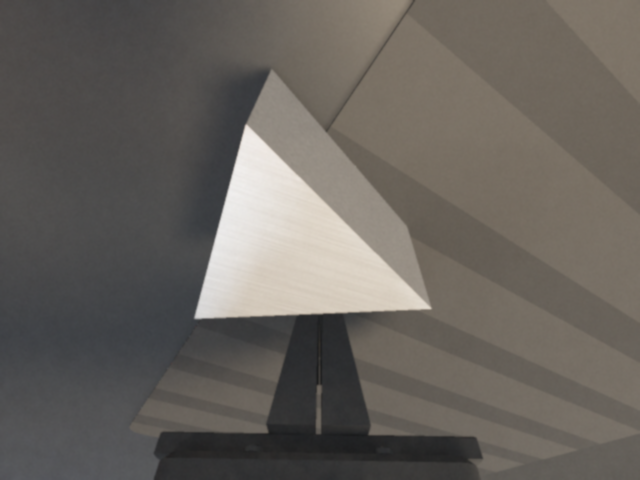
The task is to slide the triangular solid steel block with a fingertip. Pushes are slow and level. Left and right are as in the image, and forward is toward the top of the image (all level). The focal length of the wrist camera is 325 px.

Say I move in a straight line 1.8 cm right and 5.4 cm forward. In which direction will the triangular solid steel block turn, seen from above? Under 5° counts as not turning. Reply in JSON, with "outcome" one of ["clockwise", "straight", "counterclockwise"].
{"outcome": "counterclockwise"}
